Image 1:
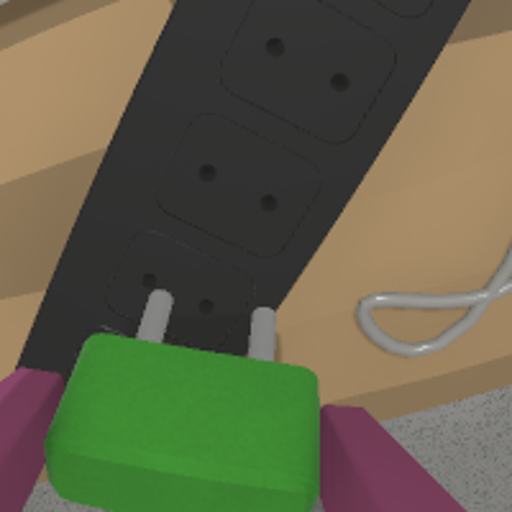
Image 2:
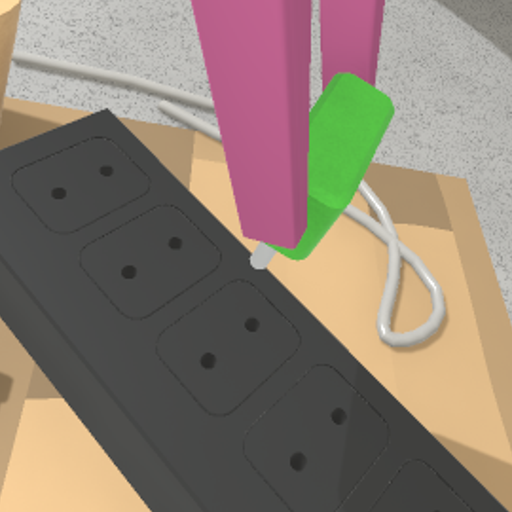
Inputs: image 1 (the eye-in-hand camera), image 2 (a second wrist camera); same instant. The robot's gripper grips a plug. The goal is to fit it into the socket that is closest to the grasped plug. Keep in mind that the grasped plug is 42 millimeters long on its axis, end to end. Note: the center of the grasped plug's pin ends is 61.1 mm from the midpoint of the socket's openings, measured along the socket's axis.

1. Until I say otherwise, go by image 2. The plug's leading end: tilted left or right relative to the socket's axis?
left

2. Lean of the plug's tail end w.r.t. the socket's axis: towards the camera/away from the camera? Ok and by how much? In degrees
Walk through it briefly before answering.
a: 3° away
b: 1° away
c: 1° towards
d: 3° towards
Leading end at (274, 233)
30 mm back along its center line: (322, 163)
If it were straight, that would be at (312, 151)
The difference has a component of 5.4 px towards the camera
At about 3.17 px/mm, that's 5.4 / 3.17 = 1.7 mm
Its tail end leans asin(1.7 / 30) = 3° that way, so its leading end points away from the camera
Final answer: d

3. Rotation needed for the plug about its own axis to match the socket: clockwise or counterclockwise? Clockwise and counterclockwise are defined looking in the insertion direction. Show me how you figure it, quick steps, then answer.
Across its leading end, its midline runs from (267, 229) to (282, 238)
Matched to the socket, that would run from (269, 227) to (280, 240)
So it's rolled about 20° counterclockwise
Final answer: clockwise

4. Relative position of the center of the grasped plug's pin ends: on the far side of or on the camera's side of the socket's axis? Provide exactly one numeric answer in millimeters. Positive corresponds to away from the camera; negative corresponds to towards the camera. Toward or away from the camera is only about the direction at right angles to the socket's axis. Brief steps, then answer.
Image 2: leading end at (274, 233), socket at (231, 342)
Image 1: leading end at (213, 306), socket at (238, 188)
Let g be the gap along the axis, d the offset away from image 2's camera, and s the offset to the right in image 2
s ≈ -1.7 mm
In image 2 it looks 27.0 mm out along the axis: 0.49 g + 0.87 d + 0.01 s = 27.0
In image 1 it looks -3.7 mm across the axis (right is positive): 1.0 d - 0.03 s = -3.7
Solving: g = 61.8 mm, d = -3.8 mm
Final answer: -3.8
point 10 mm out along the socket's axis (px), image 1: (237, 203)
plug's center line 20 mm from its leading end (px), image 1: (198, 385)
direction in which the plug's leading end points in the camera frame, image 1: [0.14, -0.52, 0.84]
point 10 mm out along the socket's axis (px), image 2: (238, 326)
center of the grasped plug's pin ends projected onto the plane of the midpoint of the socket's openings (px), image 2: (221, 350)
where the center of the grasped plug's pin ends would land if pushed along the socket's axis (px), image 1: (225, 182)

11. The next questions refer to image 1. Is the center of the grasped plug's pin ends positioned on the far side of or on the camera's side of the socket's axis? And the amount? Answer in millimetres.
1.6 mm to the camera's side
